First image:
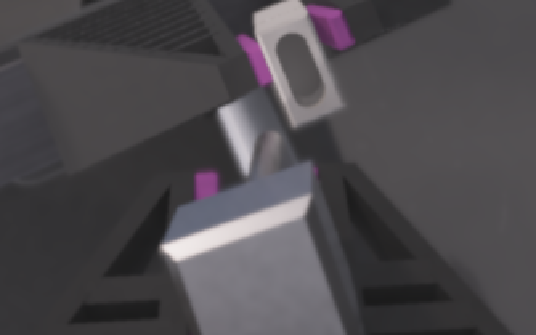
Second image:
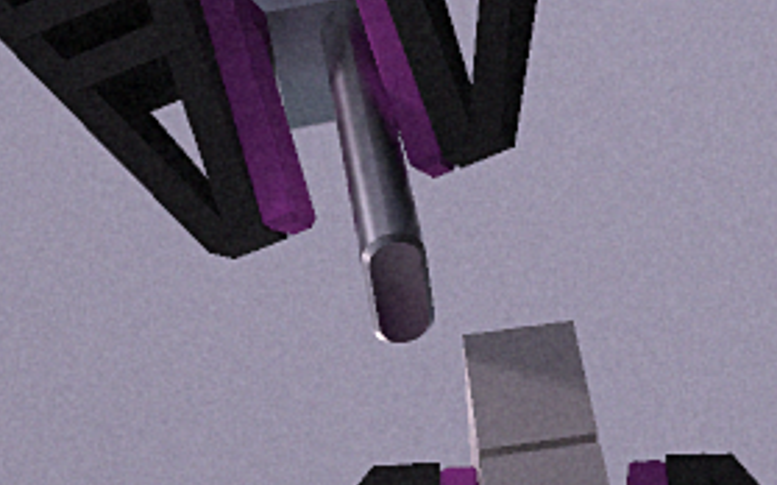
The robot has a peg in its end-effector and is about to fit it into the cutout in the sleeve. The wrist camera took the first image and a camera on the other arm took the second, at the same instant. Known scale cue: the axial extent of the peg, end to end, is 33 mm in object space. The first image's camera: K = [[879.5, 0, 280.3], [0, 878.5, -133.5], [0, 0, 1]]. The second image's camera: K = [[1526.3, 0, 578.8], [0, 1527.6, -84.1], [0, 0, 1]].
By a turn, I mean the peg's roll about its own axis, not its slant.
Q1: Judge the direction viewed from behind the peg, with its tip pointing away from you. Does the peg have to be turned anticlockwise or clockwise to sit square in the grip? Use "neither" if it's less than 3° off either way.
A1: clockwise
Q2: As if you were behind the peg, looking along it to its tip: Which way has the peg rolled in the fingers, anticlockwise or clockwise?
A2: anticlockwise
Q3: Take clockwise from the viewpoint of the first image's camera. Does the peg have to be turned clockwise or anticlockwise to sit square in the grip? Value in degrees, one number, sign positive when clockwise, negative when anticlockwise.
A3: 17
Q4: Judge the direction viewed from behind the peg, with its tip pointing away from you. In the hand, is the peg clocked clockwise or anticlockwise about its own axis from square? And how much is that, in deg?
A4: 17° anticlockwise
